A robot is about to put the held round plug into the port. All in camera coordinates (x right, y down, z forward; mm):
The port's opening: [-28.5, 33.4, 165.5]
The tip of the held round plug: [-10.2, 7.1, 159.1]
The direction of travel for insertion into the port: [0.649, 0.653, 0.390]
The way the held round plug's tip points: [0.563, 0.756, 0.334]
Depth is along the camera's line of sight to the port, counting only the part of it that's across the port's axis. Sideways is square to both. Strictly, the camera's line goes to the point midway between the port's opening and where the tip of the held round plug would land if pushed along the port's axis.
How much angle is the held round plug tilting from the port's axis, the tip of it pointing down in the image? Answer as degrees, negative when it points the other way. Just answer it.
8.1
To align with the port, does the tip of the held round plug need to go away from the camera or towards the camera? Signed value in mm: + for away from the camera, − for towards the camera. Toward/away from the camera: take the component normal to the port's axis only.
9.4
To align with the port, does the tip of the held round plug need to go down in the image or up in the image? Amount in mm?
30.3 mm down
